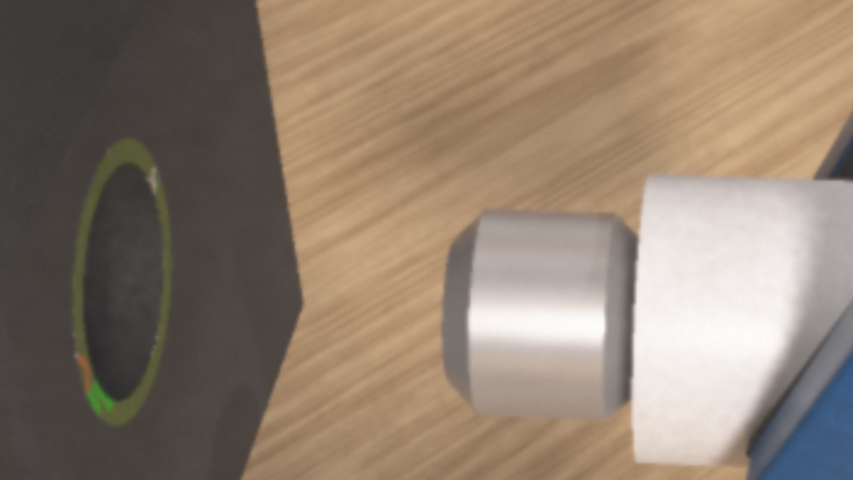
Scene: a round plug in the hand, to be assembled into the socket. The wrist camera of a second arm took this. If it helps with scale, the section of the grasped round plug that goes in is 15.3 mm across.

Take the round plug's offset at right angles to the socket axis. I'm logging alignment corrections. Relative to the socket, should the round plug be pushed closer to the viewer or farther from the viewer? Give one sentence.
It should be pushed closer to the viewer.
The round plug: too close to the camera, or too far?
Too far
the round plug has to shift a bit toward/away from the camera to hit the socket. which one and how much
toward, 17.5 mm
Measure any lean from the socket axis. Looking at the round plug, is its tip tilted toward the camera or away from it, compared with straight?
toward
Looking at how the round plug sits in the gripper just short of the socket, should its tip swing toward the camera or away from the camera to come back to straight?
Its tip should swing 2° away from the camera.
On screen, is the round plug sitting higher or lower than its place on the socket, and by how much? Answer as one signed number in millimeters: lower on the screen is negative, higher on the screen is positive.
-0.7 mm
